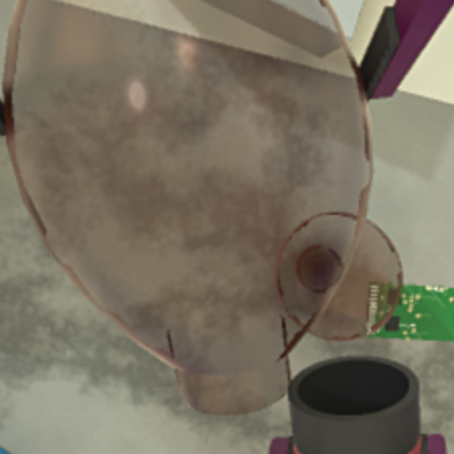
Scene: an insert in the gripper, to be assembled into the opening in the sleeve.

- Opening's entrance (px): (353, 386)
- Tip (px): (236, 387)
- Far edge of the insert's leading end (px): (236, 363)
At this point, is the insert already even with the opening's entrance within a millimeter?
Yes
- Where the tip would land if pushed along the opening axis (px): (236, 389)
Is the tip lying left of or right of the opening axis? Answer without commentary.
Left
